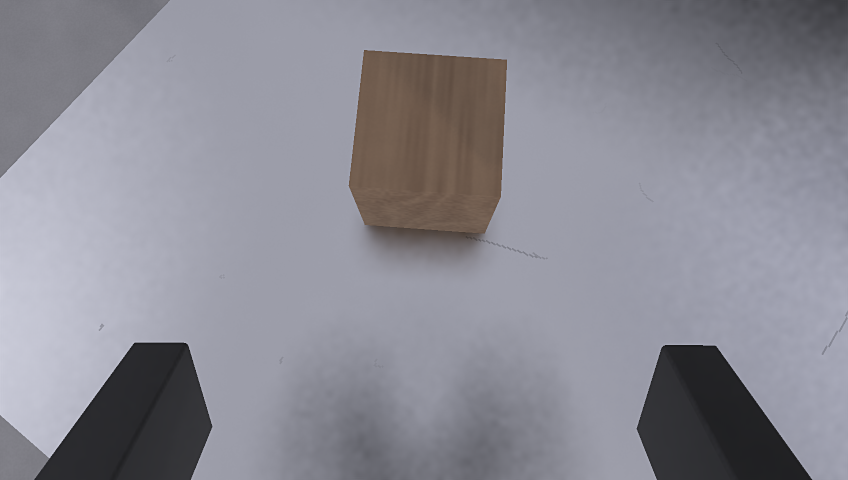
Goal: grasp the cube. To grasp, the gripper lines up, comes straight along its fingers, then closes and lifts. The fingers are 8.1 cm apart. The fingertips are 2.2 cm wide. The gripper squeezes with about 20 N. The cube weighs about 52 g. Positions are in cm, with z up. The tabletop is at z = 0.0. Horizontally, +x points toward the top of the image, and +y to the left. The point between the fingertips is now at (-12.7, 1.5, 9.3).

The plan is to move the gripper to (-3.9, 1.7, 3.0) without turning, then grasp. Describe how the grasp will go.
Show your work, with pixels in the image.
Open fingertips: (296, 104) and (542, 105)
Their height above the table: 3.0 cm
Way in: clear.
The fingers overlap it by 3.2 cm from their tips.
Width at the pads: 4.3 cm
Once gripped, the pads press on it head-on.
Weight: about 52 g
Center of mass: (429, 149)
The pads can hold that.
Answer: It's held firmly, and lifts cleanly.

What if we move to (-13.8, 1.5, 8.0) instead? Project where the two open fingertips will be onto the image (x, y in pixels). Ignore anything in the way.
(220, 444) and (628, 446)

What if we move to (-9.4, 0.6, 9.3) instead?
(265, 213) and (681, 215)
